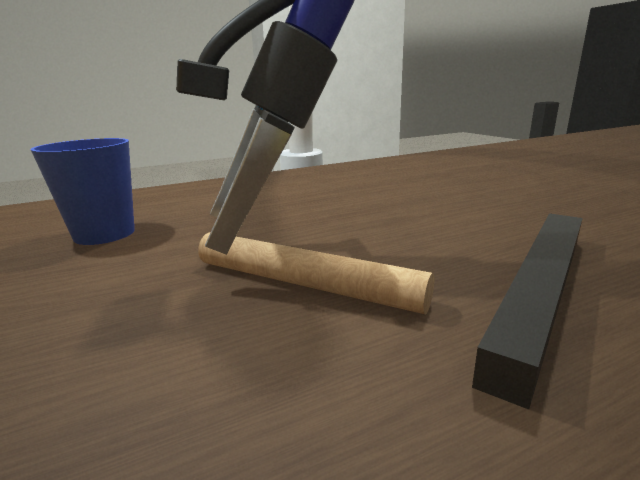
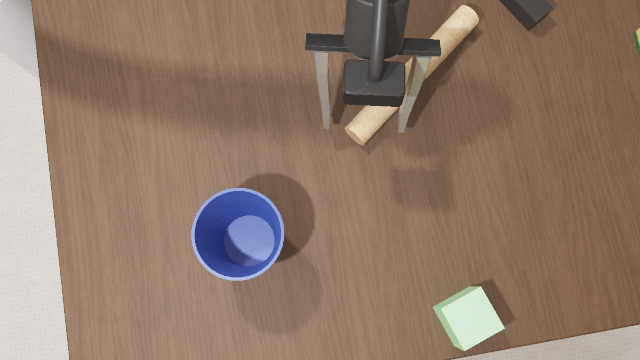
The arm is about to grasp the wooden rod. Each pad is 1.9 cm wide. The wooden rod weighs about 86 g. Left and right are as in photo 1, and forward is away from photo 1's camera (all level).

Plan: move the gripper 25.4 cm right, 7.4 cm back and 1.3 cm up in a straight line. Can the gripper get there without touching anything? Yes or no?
Yes
